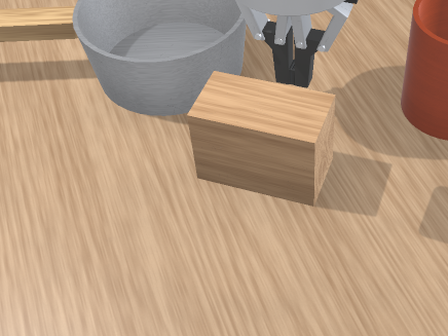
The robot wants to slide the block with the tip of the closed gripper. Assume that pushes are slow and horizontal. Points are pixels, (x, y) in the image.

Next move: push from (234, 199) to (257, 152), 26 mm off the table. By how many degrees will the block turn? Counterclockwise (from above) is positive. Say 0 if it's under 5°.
0

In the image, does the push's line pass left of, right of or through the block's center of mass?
Through it

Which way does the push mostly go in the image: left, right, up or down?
up
